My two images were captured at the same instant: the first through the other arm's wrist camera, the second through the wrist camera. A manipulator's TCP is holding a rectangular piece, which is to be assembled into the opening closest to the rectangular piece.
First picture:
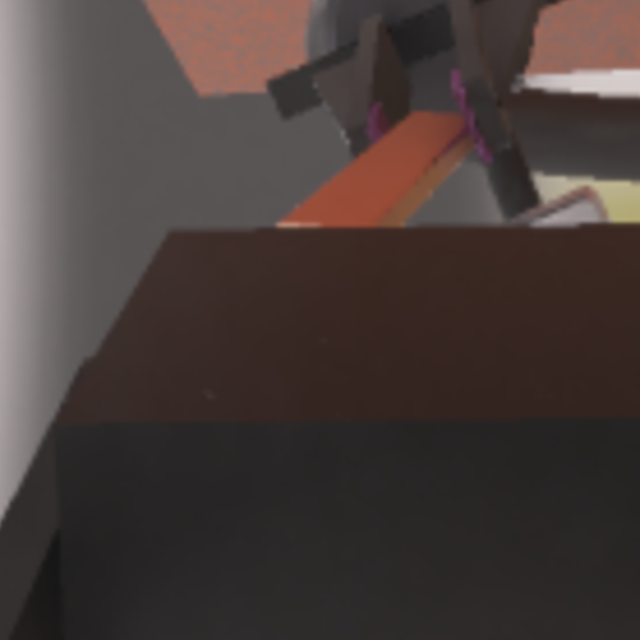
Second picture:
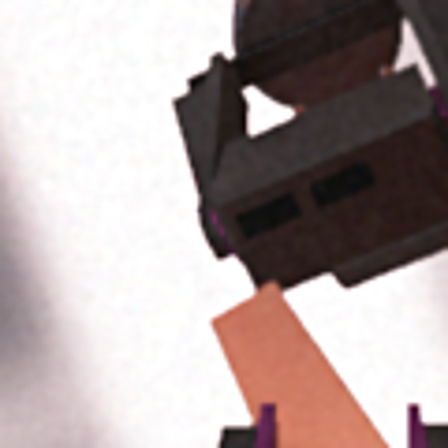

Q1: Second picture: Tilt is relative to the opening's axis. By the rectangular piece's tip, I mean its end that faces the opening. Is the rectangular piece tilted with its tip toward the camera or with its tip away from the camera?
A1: It's tilted 8° with its tip away from the camera.
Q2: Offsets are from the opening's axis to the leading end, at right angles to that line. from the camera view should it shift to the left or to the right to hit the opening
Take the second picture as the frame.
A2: to the right
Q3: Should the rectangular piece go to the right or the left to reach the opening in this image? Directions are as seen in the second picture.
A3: The right
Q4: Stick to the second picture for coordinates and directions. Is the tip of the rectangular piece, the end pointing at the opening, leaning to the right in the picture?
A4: No
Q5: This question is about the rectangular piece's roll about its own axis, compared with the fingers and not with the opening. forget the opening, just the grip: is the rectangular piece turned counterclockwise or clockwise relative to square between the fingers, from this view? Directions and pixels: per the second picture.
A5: counterclockwise
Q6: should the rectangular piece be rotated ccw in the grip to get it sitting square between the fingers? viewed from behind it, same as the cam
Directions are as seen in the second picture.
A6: no
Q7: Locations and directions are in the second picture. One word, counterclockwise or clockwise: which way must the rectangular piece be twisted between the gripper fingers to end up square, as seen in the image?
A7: clockwise
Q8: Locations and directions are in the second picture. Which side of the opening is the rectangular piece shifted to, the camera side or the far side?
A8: The camera side, 1.1 mm.
